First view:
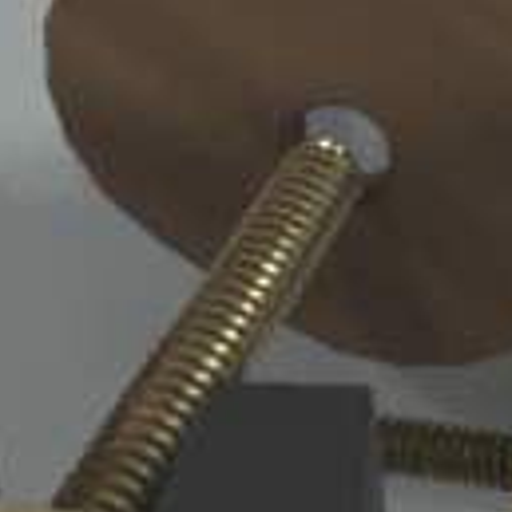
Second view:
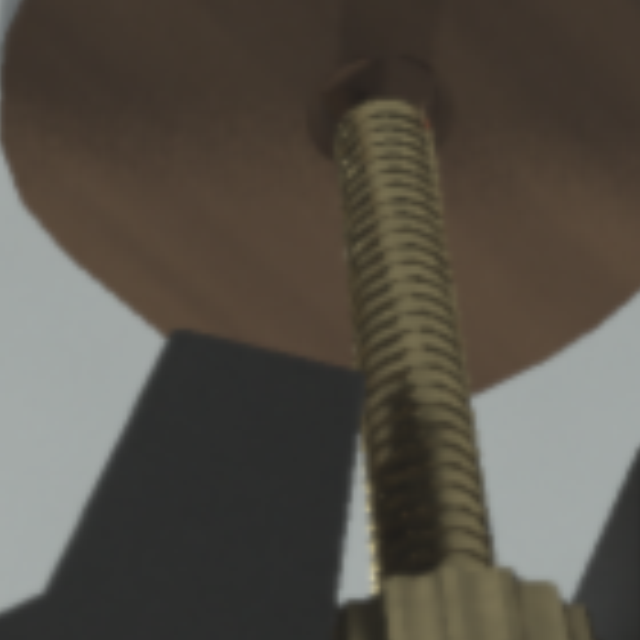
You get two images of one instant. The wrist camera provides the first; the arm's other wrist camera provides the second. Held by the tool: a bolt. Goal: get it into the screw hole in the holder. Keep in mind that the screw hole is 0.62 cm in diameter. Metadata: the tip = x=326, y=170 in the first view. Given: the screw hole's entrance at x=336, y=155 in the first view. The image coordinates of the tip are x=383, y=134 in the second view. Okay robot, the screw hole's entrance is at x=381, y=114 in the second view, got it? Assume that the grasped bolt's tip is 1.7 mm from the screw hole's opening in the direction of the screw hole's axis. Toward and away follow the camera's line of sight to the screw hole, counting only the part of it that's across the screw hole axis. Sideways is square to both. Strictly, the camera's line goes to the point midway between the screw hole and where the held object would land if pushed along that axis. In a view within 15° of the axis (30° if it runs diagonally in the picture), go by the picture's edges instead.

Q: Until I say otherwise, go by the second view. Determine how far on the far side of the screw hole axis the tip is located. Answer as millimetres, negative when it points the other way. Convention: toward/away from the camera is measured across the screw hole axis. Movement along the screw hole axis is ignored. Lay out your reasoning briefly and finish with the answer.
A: The second view: tip at x=383, y=134, screw hole at x=381, y=114
The first view: tip at x=326, y=170, screw hole at x=336, y=155
Let g be the gap along the axis, d the offset away from the second view's camera, and s the offset to the right in the second view
s ≈ 0.0 mm
In the second view it looks 1.0 mm out along the axis: 0.61 g + 0.79 d = 1.0
In the first view it looks 1.1 mm out along the axis: 0.62 g - 0.46 d + 0.63 s = 1.1
Solving: g = 1.7 mm, d = -0.1 mm
Answer: -0.1
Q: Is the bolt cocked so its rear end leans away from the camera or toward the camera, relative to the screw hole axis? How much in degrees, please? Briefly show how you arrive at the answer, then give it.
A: If it were straight, the bolt would be seen about 38° from end-on
It's seen about 36° from end-on
Its rear end leans 38 - 36 = 2° toward the camera, so its tip points away from the camera
Answer: toward, 2°
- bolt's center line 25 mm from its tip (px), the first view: x=145, y=450
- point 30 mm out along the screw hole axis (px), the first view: x=111, y=480
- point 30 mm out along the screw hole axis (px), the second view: x=426, y=571
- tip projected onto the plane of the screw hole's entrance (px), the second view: x=381, y=114
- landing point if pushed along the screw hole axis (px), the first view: x=336, y=155
